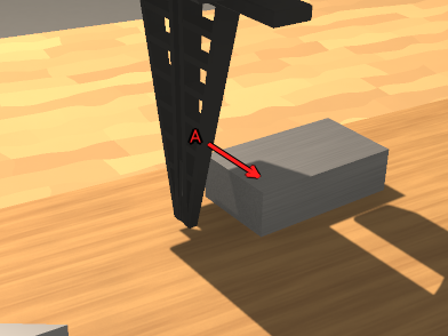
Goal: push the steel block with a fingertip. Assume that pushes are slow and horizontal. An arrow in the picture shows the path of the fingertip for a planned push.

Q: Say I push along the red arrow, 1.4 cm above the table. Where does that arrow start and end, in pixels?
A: From (209, 144) to (257, 175)

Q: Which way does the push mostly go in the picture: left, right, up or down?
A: right

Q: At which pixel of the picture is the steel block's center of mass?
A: (297, 172)

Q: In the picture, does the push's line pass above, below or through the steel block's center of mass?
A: Below it

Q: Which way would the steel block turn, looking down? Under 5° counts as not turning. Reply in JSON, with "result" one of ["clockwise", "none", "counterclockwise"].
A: {"result": "counterclockwise"}
